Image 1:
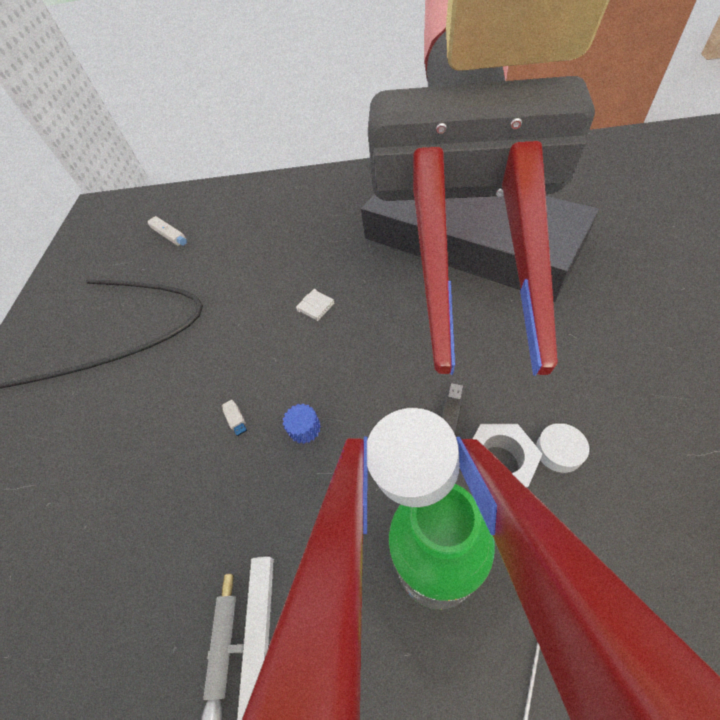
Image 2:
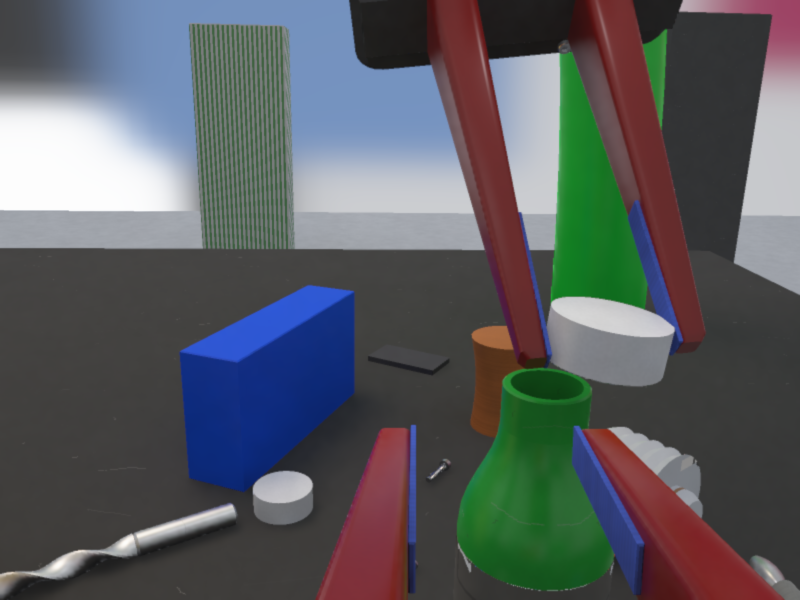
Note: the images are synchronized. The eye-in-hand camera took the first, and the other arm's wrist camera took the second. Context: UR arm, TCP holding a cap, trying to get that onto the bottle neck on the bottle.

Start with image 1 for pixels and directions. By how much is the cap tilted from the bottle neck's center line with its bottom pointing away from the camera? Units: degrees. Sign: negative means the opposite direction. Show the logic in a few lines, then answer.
Bottom at (415, 462)
10 mm back along its center line: (411, 451)
If it were straight, that would be at (415, 451)
The difference has a component of 0.6 px toward the camera
At about 3.14 px/mm, that's 0.6 / 3.14 = 0.2 mm
Its tail end leans asin(0.2 / 10) = 1° that way, so its bottom points away from the camera
=> 1

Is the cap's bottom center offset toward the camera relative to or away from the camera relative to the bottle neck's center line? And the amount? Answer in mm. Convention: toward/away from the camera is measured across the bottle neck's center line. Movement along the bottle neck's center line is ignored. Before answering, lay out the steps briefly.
Image 1: bottom at (415, 462), bottle neck at (445, 515)
Image 2: bottom at (601, 362), bottle neck at (546, 384)
Let g be the gap along the axis, d the offset away from image 1's camera, and s the offset to the right in image 1
s ≈ -10.4 mm
In image 1 it looks 13.3 mm out along the axis: 0.23 g + 0.96 d + 0.15 s = 13.3
In image 2 it looks 6.5 mm out along the axis: 0.92 g - 0.39 d - 0.05 s = 6.5
Solving: g = 11.9 mm, d = 12.6 mm
=> Away, 12.6 mm

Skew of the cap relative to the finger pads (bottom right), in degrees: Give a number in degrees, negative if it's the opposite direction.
13

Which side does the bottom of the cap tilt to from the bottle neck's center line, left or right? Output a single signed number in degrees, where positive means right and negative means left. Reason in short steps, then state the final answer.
Bottom at (415, 462)
10 mm back along its center line: (411, 451)
If it were straight, that would be at (415, 451)
The difference has a component of 3.7 px left
At about 3.32 px/mm, that's 3.7 / 3.32 = 1.1 mm
Its tail end leans asin(1.1 / 10) = 6° that way, so its bottom points right
=> 6

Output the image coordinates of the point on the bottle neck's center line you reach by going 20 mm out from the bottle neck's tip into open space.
(448, 499)

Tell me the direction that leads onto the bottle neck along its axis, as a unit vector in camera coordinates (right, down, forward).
[0.13, 0.55, 0.83]

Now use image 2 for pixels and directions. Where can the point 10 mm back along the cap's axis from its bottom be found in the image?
(610, 322)

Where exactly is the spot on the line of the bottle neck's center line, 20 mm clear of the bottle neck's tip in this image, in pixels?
(553, 310)

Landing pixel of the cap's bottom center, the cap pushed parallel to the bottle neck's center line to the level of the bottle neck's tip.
(596, 408)

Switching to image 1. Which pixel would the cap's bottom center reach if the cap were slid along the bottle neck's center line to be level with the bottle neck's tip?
(416, 474)

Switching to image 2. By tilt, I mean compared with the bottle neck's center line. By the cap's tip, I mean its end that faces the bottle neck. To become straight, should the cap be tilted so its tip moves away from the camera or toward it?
It should be tilted so its tip moves away from the camera.

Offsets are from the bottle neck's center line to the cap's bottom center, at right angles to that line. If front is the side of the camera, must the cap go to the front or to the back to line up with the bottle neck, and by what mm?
To the back, 10.7 mm.

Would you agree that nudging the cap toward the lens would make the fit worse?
Yes

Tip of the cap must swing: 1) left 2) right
2

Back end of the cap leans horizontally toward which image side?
Right
